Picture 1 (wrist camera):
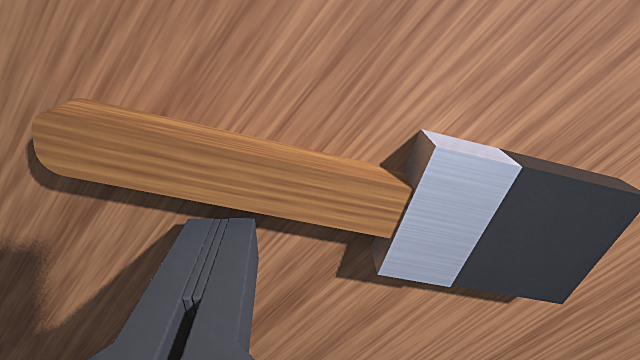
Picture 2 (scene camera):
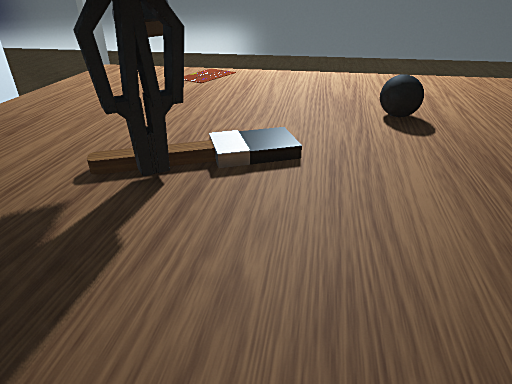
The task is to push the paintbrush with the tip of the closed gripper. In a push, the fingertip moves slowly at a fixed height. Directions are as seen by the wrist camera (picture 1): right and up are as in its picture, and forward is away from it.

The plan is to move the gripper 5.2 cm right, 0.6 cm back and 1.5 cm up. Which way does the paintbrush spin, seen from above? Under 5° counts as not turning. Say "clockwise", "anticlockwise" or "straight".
clockwise
